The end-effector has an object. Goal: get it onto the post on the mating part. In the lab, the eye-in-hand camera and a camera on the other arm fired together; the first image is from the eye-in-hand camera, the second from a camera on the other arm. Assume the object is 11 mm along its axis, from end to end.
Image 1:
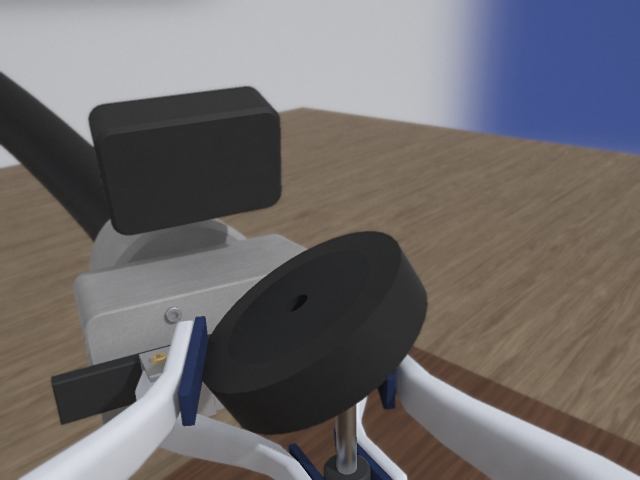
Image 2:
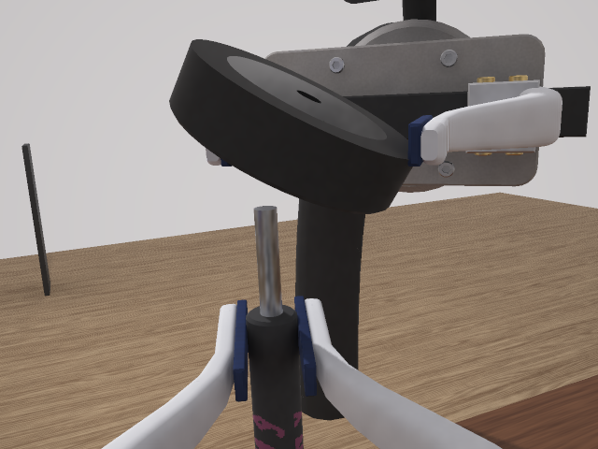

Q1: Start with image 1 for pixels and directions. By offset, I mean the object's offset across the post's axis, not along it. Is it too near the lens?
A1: Yes
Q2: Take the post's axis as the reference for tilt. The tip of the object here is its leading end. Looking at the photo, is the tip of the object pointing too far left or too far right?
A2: It's pointing too far right.
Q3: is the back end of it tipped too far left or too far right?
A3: left
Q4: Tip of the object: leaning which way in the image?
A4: Right
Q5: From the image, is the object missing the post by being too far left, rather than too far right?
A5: Yes
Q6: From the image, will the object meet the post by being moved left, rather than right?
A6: No
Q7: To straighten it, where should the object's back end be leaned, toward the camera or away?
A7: It should be leaned away from the camera.
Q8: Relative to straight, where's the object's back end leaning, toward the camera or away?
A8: It's leaning toward the camera.
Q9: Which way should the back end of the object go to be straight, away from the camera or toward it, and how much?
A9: Away from the camera, 2.9 degrees.
